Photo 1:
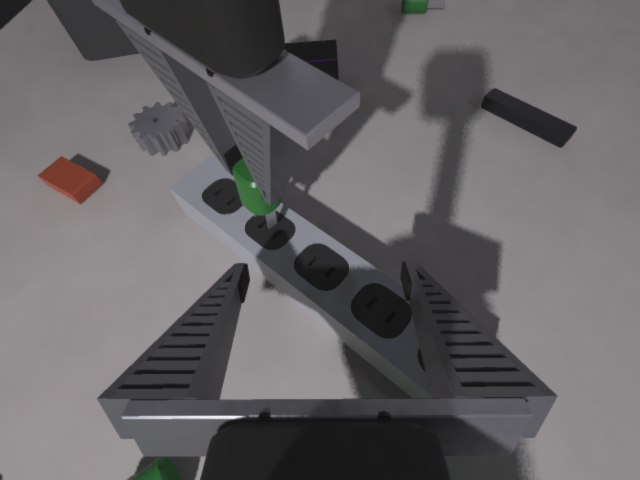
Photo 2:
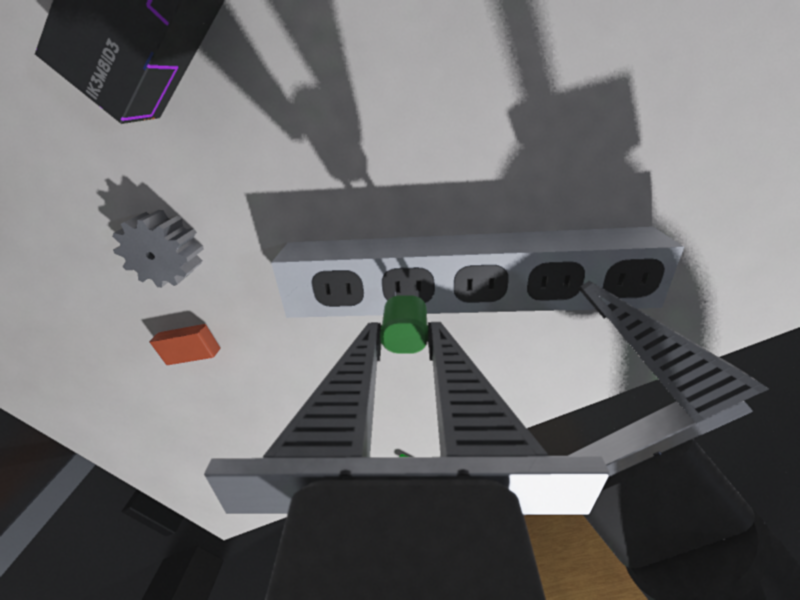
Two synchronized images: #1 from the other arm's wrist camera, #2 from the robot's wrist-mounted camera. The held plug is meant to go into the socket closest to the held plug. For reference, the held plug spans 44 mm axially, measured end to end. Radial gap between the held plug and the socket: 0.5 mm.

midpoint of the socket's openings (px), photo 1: (269, 228)
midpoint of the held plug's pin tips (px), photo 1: (265, 219)
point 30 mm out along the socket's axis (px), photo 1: (260, 198)
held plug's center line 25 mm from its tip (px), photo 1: (259, 192)
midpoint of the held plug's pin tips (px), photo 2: (405, 295)
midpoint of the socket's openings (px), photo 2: (408, 286)
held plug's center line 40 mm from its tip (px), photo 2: (404, 333)
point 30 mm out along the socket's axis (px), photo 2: (406, 314)
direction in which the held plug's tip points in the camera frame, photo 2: [0.03, -0.47, 0.88]
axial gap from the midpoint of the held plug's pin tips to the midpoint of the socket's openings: 9.0 mm
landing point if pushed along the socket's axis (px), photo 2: (406, 287)
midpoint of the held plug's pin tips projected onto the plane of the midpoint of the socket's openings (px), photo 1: (268, 227)
